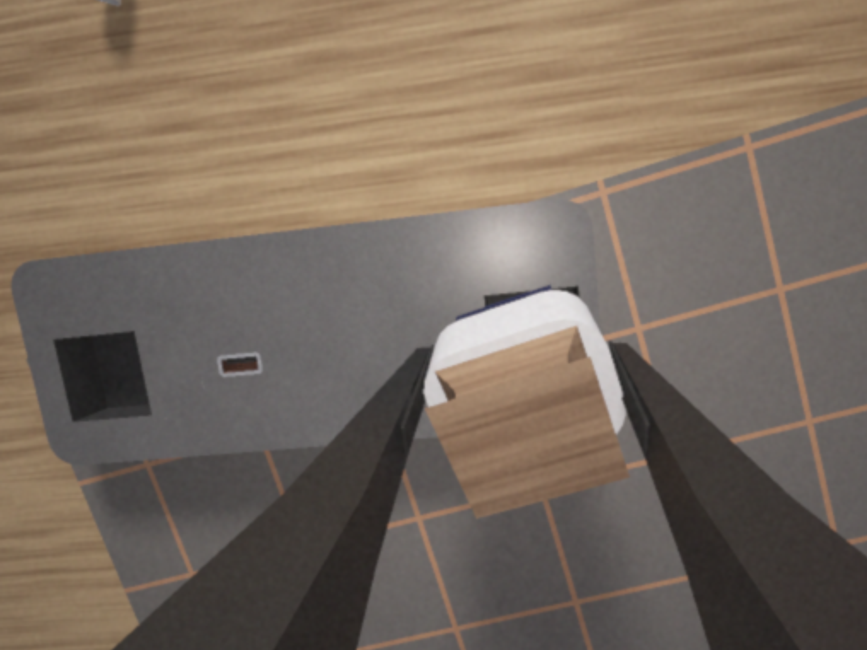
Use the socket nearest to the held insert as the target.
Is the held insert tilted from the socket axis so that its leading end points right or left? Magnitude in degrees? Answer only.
left, 1 degree
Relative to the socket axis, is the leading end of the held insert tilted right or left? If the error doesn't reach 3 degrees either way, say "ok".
ok
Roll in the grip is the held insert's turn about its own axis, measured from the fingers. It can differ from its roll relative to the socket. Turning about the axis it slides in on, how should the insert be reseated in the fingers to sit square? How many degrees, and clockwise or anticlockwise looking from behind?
17 degrees clockwise
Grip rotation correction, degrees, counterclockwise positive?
-17°
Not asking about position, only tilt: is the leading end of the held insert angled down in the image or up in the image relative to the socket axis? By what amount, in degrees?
up, 12 degrees
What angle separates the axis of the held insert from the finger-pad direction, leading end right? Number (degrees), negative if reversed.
-2
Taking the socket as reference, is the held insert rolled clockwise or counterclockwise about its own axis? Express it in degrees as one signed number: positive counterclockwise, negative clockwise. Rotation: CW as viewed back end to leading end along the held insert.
14
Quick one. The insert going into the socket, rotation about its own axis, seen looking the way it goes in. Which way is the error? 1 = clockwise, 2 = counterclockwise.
2
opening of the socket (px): (535, 336)
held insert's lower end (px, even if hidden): (518, 341)
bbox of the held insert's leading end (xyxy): [459, 286, 575, 392]
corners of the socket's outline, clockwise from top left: (483, 295), (578, 285), (585, 378), (493, 386)
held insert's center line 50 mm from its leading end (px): (529, 442)
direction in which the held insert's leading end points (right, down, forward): [0.04, -0.36, 0.93]
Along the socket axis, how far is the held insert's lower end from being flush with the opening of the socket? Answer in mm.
Unclear when looking along the axis: about 0 to 10 mm. A look from the side would settle it.
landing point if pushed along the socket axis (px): (518, 338)
